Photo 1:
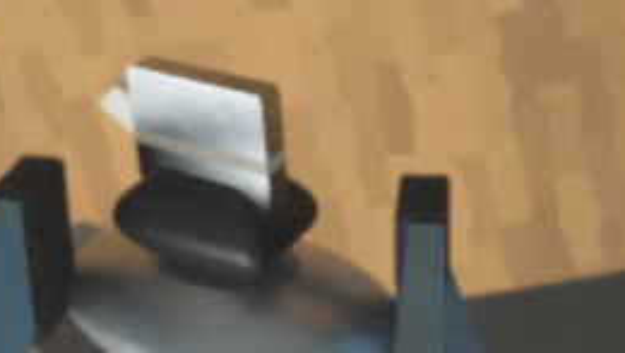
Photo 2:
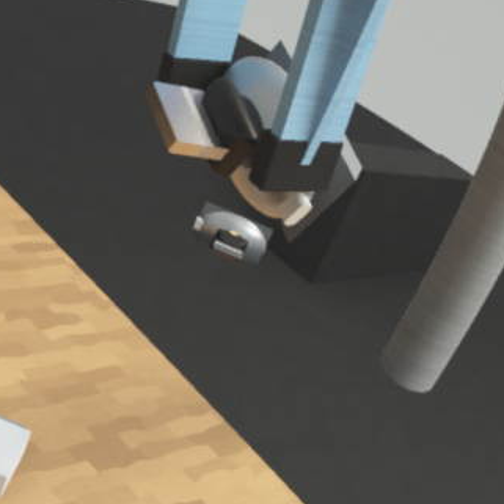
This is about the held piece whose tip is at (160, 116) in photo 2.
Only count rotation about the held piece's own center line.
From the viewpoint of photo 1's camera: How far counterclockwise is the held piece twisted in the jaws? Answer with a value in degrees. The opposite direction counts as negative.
-24

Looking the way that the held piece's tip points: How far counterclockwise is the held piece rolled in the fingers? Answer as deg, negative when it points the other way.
24

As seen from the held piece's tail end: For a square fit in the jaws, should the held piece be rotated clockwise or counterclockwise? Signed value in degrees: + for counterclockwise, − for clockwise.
-24

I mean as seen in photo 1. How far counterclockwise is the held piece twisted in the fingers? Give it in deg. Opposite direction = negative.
-24
